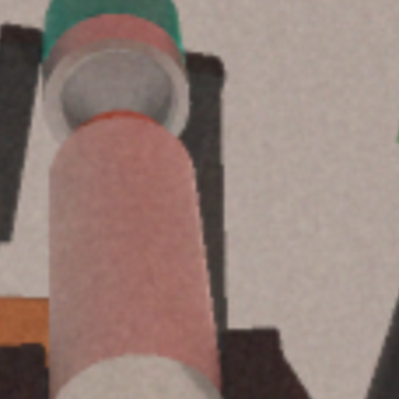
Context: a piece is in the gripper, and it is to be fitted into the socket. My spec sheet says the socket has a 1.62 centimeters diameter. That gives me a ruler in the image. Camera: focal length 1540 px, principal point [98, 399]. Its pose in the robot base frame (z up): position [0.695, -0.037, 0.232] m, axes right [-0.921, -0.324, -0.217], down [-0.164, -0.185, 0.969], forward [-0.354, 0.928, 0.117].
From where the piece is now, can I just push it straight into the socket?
Yes. It's lined up and straight, so guide it straight in.

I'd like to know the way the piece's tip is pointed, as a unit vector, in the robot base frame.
[-0.14, 0.83, -0.54]

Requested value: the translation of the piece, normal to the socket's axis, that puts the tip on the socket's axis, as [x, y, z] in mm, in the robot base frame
[0.0, 0.0, 0.0]
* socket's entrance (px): [116, 104]
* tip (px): [119, 156]
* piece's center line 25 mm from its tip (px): [126, 262]
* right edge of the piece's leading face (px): [172, 152]
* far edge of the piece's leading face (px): [122, 200]
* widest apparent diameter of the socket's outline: 111 px
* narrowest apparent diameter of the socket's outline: 97 px
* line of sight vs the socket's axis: 30°
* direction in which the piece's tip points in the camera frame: [-0.03, -0.66, 0.75]
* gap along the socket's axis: 14 mm
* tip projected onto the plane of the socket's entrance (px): [116, 104]
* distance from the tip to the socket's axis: 0 mm
